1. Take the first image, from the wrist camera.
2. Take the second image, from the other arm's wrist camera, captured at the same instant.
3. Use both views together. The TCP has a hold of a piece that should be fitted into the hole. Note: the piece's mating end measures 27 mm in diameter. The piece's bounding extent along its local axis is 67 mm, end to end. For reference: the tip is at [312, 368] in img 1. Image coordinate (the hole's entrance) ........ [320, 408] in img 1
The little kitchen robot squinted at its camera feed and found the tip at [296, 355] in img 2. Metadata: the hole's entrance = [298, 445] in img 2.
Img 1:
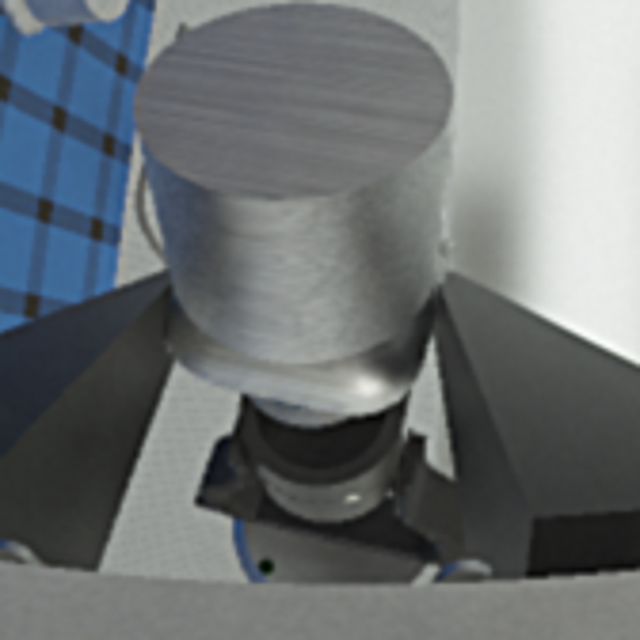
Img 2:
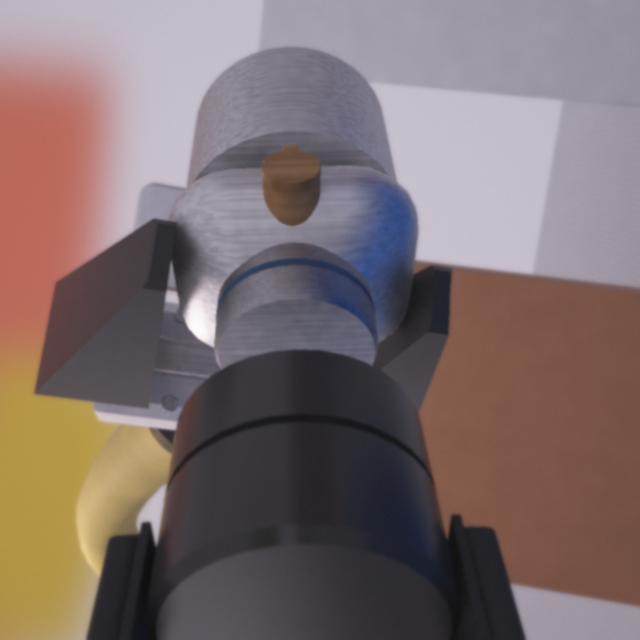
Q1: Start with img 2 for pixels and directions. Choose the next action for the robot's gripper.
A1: Tilt the piece's back end 9° away from the camera, pivoting on its tip. Then push it straight in.
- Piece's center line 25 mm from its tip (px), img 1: [305, 285]
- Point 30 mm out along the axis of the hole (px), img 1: [307, 344]
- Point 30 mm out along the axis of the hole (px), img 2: [295, 319]
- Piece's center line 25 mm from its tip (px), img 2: [293, 256]
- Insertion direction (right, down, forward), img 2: [0.01, 0.58, -0.81]
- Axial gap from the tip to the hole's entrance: 19.9 mm
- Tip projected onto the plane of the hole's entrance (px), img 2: [298, 445]
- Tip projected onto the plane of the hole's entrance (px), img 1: [320, 408]
